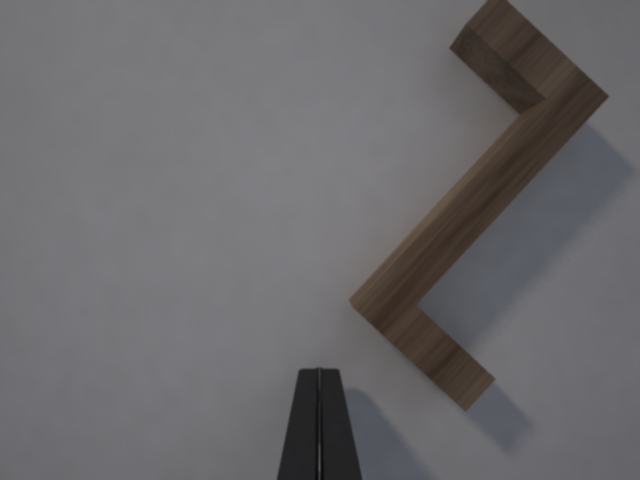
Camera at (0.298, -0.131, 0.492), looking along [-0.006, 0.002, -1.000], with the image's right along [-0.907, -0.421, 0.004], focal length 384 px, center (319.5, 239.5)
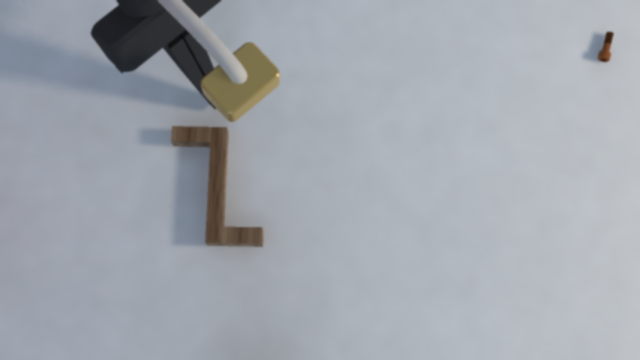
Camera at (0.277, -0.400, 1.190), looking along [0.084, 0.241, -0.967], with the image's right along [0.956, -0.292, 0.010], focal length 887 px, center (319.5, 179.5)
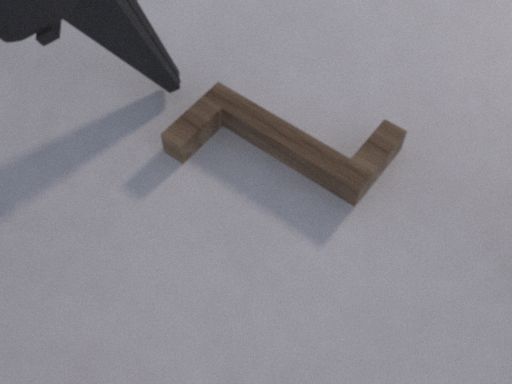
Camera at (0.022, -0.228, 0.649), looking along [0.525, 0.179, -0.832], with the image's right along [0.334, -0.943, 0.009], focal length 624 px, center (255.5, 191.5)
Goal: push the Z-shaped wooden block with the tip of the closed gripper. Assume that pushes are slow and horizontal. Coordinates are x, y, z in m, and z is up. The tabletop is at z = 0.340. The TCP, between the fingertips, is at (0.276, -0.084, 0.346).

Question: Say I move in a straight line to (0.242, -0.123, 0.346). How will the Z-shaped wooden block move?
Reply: It slides, and turns counterclockwise by about 15° (seen from above).
